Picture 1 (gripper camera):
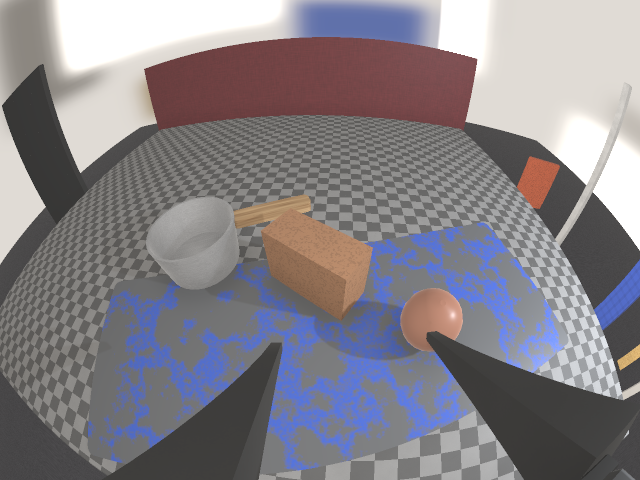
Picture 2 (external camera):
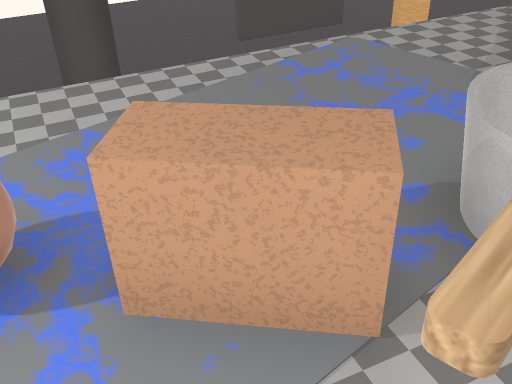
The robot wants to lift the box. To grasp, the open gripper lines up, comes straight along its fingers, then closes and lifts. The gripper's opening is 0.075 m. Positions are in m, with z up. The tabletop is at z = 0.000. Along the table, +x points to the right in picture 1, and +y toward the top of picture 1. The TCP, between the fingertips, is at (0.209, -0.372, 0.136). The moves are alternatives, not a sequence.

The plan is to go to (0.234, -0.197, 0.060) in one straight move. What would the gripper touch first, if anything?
The box

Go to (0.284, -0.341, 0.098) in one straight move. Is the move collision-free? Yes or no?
Yes

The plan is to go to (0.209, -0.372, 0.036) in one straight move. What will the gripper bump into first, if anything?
Nothing

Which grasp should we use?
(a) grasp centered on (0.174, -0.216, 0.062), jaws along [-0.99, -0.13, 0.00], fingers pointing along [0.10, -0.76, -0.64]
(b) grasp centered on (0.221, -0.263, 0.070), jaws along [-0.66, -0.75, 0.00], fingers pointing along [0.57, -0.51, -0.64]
(b)

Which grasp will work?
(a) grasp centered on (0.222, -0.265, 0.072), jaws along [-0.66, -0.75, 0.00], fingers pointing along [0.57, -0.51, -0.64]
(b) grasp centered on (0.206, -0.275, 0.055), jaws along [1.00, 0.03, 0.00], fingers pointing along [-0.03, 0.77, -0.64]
(a)

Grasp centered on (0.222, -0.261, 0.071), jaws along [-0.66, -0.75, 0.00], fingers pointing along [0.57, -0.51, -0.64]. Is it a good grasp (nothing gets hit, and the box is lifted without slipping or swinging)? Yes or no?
Yes

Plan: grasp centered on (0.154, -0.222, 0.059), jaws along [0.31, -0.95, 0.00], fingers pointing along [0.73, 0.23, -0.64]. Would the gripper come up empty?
Yes

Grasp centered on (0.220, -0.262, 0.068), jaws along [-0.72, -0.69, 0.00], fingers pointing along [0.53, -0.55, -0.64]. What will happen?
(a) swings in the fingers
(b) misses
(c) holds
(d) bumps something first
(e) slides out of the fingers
c

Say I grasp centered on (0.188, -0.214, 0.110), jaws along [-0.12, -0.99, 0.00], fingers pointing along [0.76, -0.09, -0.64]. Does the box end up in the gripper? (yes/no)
no

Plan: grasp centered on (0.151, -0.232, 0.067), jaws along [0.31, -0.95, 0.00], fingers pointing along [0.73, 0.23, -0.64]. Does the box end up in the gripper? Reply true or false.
false

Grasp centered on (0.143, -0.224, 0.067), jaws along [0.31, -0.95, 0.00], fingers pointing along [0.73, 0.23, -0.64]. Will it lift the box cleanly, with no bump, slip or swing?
No

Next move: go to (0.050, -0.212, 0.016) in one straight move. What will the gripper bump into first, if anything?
The pan

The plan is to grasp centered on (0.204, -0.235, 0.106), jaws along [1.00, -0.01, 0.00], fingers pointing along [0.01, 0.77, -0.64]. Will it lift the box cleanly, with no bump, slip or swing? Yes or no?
No

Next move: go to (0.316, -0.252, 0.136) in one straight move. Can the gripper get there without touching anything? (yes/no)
yes

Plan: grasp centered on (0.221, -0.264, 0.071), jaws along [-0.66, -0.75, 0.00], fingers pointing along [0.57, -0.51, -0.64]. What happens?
It's held firmly, and lifts cleanly.
